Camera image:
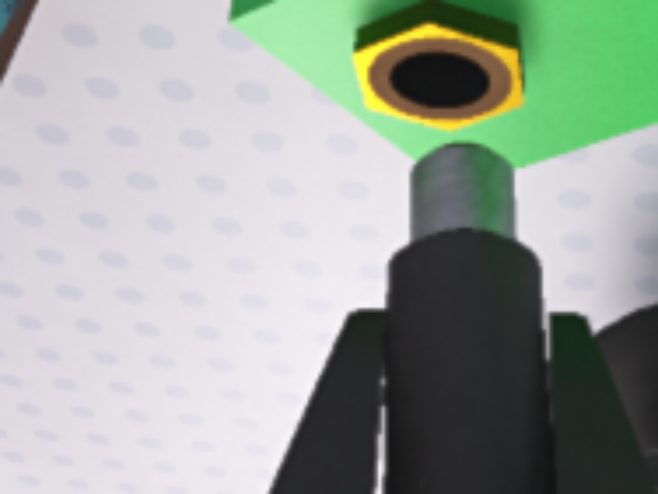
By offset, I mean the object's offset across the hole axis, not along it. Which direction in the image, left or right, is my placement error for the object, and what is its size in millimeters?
Right, 3.2 mm

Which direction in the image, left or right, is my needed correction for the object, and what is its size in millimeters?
Left, 3.2 mm

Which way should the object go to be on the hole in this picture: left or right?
left

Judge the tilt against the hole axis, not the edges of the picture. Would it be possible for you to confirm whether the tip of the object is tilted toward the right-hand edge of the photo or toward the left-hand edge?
It is tilted toward the left-hand edge.

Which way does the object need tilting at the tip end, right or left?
Right
